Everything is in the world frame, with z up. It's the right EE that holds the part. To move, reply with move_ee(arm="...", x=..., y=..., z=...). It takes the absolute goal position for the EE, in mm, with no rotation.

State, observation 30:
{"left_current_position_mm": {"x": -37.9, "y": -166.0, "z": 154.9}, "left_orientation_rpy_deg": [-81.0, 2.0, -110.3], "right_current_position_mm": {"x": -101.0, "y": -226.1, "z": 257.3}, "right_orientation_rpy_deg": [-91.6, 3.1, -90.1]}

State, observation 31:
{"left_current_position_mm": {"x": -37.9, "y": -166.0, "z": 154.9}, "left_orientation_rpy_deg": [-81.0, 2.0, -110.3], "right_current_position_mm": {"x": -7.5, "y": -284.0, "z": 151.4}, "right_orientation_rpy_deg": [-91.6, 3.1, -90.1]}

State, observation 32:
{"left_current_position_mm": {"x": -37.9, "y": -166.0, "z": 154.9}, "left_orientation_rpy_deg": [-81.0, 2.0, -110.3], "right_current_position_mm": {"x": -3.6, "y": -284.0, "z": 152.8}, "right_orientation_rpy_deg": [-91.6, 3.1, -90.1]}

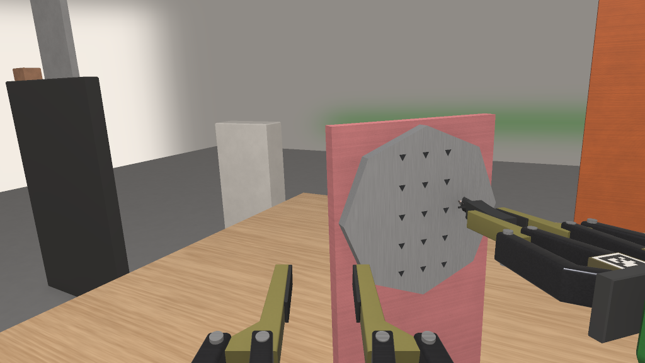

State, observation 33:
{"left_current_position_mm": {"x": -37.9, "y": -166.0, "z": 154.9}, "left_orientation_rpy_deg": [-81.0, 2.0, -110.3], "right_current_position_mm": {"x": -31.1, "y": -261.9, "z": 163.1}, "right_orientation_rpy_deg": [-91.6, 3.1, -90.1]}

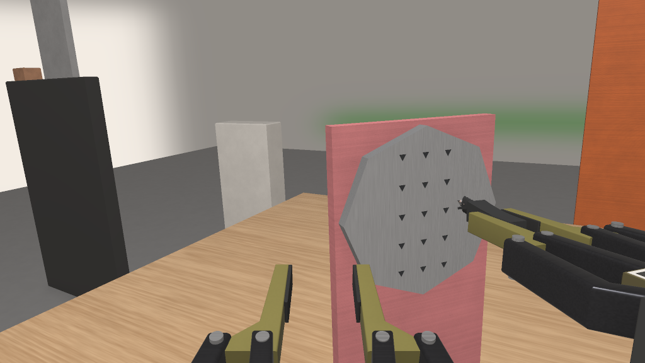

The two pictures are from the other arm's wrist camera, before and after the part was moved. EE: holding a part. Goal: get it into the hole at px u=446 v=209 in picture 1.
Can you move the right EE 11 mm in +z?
move_ee(arm="right", x=-31.1, y=-261.9, z=174.1)
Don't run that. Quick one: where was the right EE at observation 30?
{"x": -101.0, "y": -226.1, "z": 257.3}
